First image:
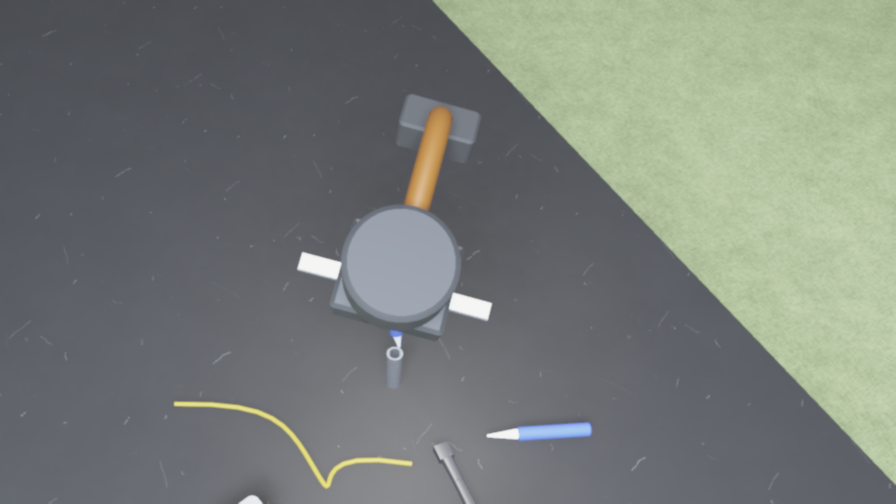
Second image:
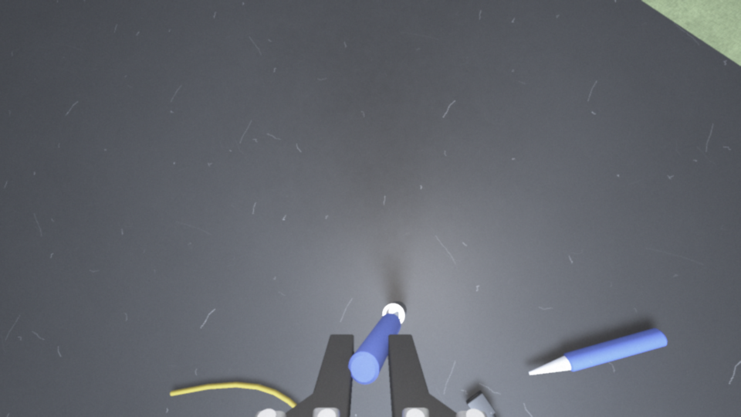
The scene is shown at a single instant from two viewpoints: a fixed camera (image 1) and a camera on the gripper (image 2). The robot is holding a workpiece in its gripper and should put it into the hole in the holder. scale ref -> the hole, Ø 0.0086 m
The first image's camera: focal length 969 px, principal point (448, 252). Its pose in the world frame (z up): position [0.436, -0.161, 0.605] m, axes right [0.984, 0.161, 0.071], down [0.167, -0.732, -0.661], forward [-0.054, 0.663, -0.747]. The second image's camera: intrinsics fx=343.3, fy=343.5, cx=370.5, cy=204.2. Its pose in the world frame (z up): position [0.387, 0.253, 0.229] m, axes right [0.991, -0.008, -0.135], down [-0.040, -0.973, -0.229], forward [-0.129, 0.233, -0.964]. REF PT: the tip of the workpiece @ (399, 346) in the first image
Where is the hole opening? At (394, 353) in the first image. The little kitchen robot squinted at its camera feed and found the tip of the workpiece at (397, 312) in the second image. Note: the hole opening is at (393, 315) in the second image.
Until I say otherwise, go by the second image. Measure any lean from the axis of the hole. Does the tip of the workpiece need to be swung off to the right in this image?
No.

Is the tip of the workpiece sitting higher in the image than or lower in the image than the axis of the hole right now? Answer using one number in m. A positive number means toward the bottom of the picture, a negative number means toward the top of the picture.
-0.002

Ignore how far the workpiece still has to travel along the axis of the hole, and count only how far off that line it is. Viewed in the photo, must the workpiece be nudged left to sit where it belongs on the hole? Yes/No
Yes

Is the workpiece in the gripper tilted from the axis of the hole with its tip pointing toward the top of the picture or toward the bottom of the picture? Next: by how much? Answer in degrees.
Up, 9°

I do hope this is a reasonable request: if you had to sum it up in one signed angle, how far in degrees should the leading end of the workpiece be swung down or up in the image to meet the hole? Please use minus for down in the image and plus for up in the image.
-9°
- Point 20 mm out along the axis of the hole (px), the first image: (395, 336)
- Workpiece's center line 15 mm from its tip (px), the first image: (397, 336)
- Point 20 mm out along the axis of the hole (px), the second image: (390, 318)
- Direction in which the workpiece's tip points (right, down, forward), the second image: [0.21, 0.08, 0.97]
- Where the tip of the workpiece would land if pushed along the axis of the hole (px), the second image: (398, 311)
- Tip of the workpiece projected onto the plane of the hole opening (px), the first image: (398, 352)

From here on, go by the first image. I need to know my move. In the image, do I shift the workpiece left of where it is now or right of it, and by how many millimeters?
Left of it, 3 mm

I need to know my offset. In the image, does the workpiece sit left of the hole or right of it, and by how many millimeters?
Right of it, 3 mm
